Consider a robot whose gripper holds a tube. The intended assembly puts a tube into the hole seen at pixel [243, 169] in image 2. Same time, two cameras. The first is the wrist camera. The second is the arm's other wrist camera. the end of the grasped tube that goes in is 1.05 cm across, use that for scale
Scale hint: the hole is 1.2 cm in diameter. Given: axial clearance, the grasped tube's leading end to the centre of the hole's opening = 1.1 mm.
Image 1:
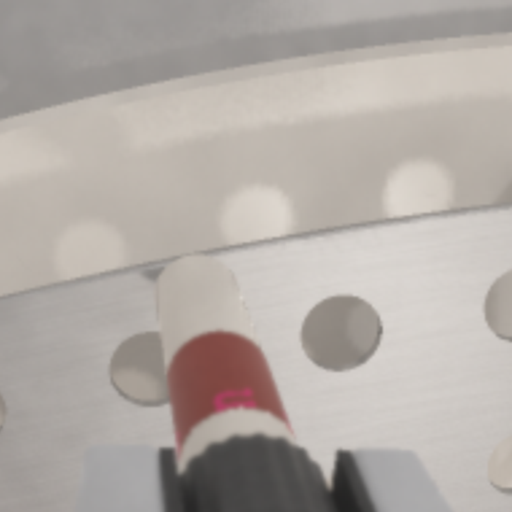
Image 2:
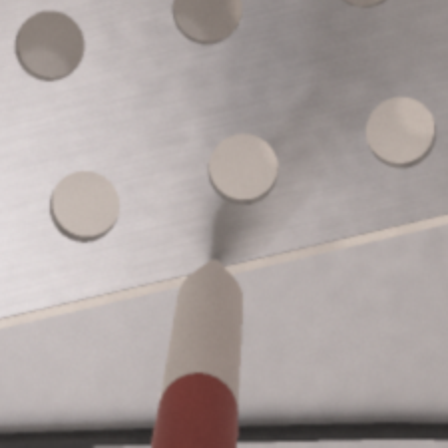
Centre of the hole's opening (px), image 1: (151, 370)
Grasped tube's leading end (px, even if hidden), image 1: (189, 269)
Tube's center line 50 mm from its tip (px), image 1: (238, 459)
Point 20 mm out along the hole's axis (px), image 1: (159, 439)
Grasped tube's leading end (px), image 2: (213, 267)
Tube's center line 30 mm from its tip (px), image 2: (200, 393)
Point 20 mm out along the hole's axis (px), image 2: (239, 231)
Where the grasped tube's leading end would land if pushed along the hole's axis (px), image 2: (214, 263)
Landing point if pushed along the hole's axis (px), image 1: (189, 266)
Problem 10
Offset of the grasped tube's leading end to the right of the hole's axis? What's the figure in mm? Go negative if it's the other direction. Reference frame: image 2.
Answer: -3
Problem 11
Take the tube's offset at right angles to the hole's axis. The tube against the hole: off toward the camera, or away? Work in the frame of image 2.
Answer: away
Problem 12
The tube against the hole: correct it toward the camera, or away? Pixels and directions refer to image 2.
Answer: toward the camera
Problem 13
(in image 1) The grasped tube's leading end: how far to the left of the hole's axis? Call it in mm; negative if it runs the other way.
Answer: -8
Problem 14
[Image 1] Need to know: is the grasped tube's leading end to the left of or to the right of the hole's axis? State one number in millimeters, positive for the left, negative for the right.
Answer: -8
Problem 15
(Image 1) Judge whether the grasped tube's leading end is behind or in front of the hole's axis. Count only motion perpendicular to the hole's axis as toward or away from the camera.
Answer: In front
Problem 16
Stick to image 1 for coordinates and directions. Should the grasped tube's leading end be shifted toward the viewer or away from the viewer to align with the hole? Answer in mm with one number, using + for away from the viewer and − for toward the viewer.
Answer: +15
